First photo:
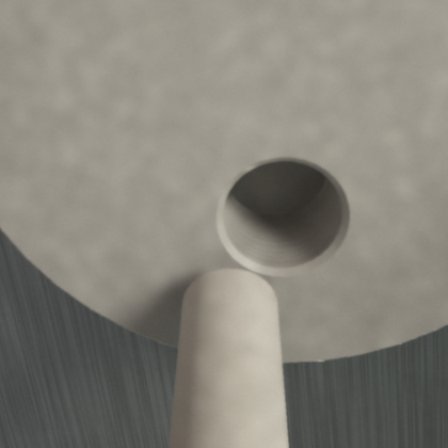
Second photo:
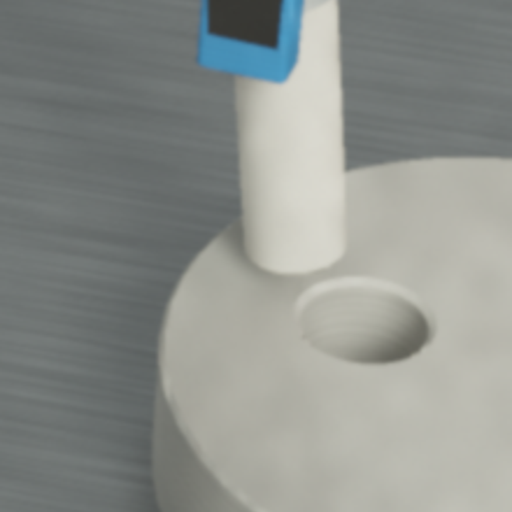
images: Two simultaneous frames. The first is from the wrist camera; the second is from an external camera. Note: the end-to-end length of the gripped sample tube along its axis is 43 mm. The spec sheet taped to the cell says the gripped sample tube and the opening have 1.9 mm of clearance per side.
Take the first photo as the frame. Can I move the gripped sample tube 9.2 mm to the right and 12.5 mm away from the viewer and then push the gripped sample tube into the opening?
Not yet. That move goes the wrong way. Tilt the gripped sample tube's back end 7° toward the viewer, pivoting on its tip. Shift the gripped sample tube 9.2 mm to the right and 12.5 mm toward the viewer. Then guide it straight in.
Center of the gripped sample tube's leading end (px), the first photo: (229,301)
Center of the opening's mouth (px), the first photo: (283,218)
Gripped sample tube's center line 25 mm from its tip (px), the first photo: (228,434)
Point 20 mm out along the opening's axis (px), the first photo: (294,290)
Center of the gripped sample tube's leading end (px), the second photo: (296,250)
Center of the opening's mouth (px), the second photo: (364,319)
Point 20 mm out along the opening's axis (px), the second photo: (377,205)
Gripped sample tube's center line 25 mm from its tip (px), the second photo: (288,103)
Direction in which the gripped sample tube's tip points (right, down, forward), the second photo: [0.06, 0.87, 0.49]
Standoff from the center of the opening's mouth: 3.0 mm
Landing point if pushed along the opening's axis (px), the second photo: (294,267)
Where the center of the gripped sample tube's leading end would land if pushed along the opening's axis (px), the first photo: (229,290)
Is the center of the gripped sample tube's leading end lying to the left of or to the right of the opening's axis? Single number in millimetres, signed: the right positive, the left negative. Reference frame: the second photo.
-11.0
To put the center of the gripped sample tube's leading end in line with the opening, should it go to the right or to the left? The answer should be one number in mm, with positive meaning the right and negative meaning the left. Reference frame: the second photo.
11.0
